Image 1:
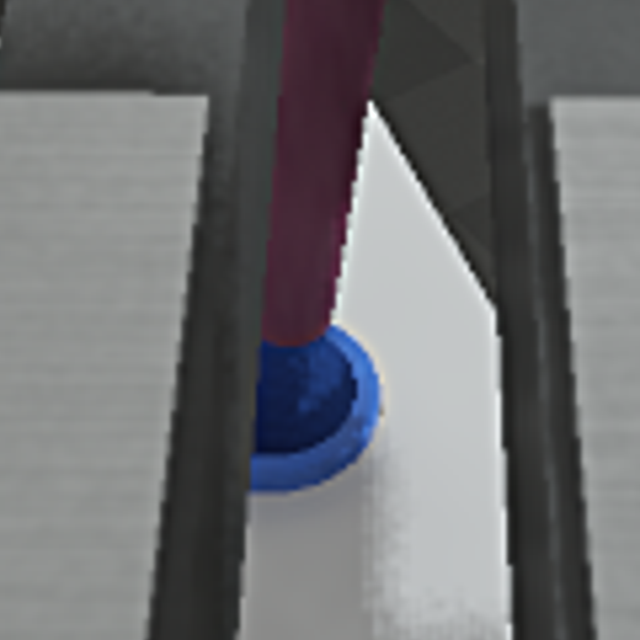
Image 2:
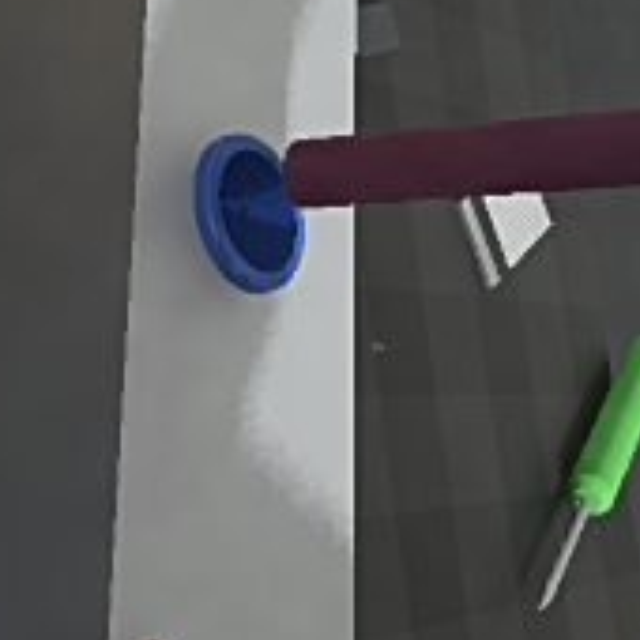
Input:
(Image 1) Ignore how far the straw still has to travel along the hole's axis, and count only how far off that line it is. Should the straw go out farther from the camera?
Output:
No
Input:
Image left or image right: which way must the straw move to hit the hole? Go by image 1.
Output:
Image left
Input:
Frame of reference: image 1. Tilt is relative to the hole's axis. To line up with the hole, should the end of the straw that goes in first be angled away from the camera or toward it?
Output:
toward
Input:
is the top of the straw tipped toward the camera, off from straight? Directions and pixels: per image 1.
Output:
yes
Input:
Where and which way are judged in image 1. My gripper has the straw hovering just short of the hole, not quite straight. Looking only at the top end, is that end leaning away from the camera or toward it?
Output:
Toward the camera.
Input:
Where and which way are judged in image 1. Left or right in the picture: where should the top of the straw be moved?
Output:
Left
